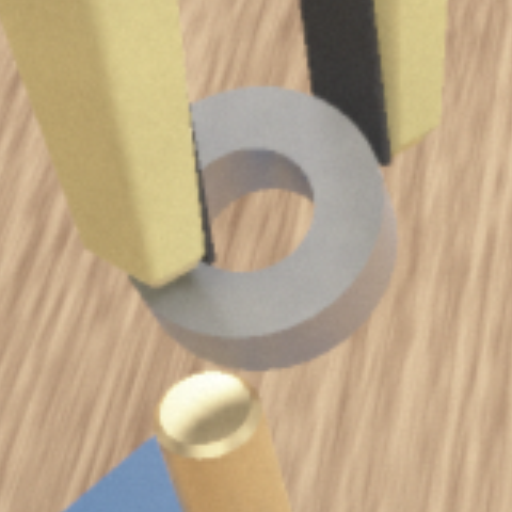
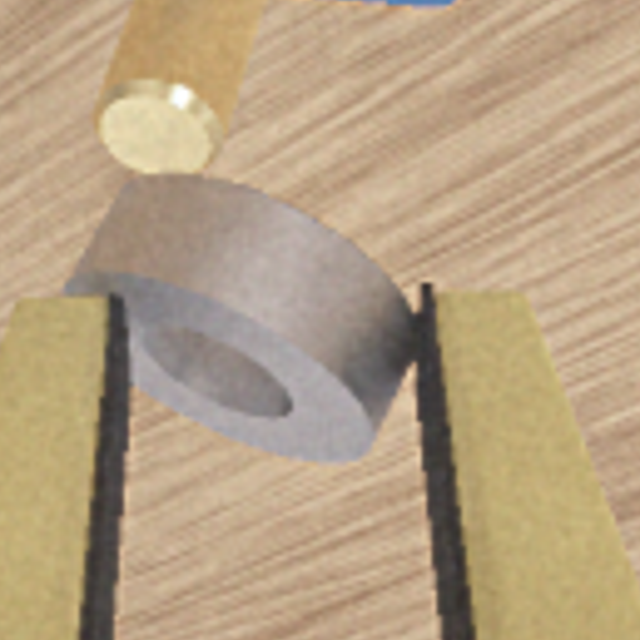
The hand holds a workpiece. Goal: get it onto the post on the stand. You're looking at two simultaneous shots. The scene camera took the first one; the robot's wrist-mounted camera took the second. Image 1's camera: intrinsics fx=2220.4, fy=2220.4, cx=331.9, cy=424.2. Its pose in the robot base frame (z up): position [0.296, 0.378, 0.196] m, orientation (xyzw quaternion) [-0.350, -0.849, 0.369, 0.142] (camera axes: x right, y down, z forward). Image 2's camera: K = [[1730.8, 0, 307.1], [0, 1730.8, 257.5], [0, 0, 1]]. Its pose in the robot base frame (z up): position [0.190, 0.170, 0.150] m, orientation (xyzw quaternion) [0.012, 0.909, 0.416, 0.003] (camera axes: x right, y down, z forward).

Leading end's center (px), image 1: (267, 248)
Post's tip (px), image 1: (205, 408)
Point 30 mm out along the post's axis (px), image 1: (133, 174)
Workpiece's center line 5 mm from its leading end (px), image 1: (255, 225)
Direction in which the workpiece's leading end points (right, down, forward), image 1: [0.18, 0.33, 0.93]
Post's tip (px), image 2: (155, 137)
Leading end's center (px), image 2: (267, 273)
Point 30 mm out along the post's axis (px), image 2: (44, 467)
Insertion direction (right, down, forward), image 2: [0.18, -0.75, 0.64]
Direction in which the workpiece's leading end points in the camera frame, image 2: [0.42, -0.81, 0.41]
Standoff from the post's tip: 11.8 mm
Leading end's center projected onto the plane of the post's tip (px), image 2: (298, 152)
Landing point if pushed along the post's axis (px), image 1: (289, 335)
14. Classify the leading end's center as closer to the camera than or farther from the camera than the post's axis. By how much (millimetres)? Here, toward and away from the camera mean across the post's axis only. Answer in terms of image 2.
2.9 mm closer
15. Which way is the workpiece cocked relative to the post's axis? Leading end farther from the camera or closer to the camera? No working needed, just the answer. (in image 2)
Closer
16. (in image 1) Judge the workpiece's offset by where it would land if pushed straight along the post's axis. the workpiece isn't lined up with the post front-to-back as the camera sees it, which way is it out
back, away from the camera
